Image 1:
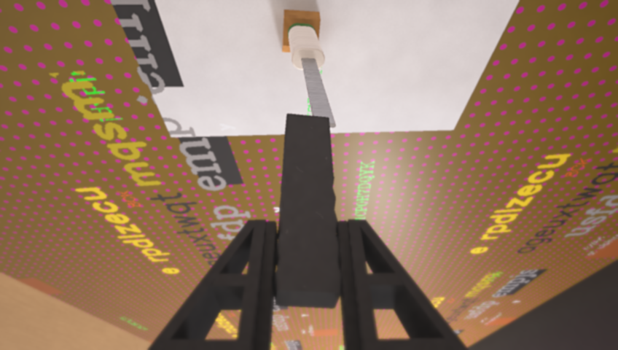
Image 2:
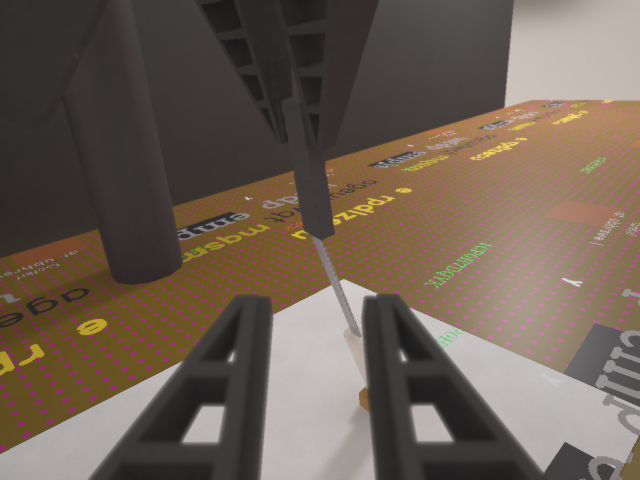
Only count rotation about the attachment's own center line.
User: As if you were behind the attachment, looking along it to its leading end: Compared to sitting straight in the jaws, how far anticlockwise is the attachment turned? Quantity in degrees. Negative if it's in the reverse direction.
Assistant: -7

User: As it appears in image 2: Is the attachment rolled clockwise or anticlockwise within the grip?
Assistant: Clockwise

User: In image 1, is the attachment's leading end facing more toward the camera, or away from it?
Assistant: Away

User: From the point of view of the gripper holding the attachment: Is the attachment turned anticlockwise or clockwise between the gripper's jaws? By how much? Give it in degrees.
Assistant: Clockwise, 7 degrees
